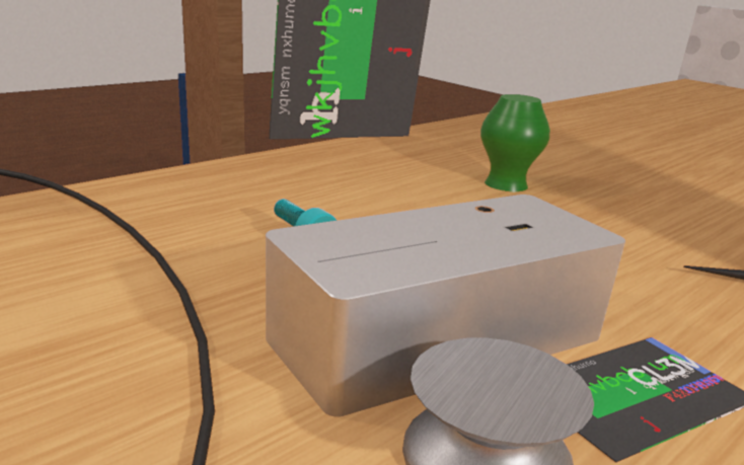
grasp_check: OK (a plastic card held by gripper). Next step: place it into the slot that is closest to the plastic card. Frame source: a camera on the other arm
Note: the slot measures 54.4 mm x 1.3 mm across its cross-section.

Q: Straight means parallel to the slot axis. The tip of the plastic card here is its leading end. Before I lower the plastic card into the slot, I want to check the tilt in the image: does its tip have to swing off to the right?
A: Yes
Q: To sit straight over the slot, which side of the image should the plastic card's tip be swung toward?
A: Right
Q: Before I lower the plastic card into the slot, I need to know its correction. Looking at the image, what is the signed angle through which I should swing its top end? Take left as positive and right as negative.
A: 3°
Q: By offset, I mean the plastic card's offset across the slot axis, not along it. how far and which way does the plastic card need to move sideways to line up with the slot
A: 16 mm right
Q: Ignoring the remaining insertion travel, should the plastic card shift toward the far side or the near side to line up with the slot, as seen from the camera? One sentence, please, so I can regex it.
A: It should shift toward the far side.
